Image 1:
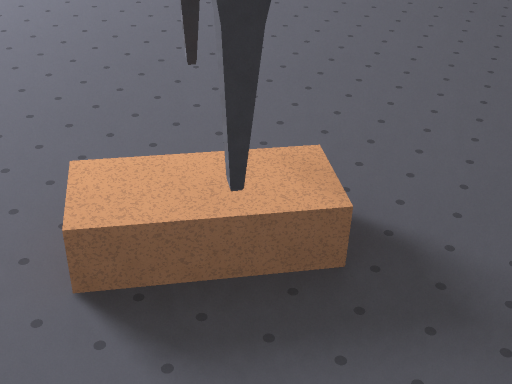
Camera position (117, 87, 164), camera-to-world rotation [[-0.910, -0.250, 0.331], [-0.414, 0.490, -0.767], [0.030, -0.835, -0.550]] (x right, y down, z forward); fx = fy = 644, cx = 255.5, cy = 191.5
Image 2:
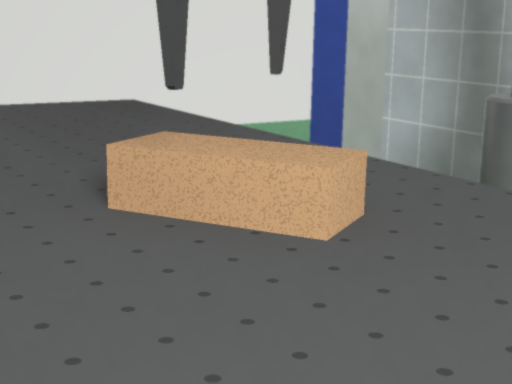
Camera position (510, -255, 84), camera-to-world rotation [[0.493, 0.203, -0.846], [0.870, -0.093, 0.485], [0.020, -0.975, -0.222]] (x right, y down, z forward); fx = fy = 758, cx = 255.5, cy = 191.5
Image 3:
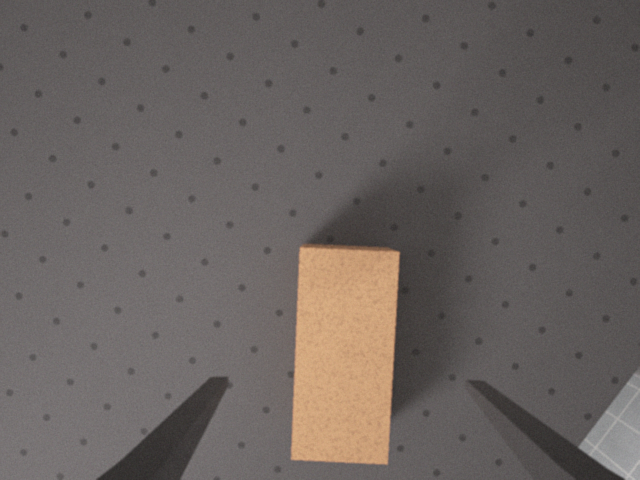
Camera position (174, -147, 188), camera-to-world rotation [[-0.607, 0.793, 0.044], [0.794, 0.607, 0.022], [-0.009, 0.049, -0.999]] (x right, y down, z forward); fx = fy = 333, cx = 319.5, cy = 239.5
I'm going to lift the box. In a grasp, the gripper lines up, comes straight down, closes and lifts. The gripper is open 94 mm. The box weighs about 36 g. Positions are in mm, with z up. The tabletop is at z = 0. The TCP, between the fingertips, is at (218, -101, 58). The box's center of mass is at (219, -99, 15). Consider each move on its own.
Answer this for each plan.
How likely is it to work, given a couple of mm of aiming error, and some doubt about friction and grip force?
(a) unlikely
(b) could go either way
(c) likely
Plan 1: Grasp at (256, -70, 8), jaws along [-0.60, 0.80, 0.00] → c
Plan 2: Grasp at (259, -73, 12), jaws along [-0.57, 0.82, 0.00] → c
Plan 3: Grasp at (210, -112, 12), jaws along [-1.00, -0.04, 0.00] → a
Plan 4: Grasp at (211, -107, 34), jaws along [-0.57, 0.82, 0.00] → a
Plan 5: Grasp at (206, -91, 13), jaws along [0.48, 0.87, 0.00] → a
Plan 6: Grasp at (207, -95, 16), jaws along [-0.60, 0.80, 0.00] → c
